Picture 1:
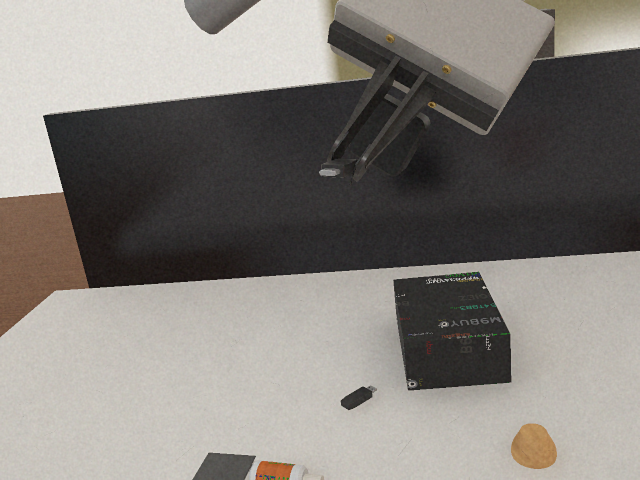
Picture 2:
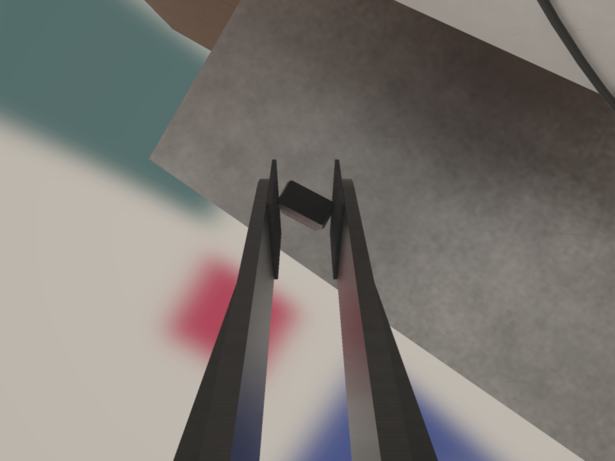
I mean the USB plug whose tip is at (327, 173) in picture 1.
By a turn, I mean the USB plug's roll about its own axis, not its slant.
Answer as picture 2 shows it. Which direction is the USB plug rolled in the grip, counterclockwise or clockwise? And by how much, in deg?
Clockwise, 28 deg
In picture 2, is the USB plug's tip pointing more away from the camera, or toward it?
Away
